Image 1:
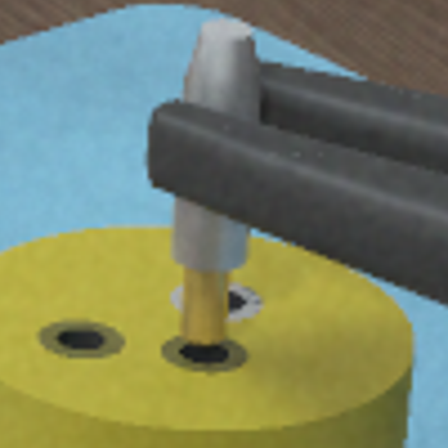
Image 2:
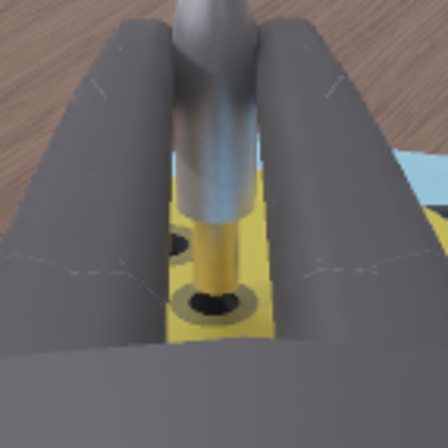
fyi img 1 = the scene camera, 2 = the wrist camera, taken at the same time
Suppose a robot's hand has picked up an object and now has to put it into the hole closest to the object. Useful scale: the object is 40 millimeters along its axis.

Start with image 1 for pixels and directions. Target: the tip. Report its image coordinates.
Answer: (202, 339)
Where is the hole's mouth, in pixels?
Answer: (204, 353)
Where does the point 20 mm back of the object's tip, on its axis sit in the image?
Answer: (214, 185)
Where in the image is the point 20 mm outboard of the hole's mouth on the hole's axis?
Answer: (217, 198)
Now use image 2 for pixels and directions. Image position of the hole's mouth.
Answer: (214, 302)
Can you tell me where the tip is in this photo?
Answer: (216, 288)
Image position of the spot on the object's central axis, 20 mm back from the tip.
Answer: (215, 131)
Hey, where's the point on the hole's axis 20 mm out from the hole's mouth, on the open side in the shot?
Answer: (212, 146)
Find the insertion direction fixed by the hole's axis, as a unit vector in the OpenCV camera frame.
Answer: [0.01, 0.92, 0.38]
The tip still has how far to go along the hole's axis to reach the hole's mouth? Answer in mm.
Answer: 1 mm
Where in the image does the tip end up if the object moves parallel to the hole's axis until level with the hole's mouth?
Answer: (216, 299)
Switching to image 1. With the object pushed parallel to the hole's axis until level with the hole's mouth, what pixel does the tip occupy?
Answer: (201, 351)
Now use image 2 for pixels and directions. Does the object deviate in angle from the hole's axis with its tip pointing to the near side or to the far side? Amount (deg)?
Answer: 0.0°
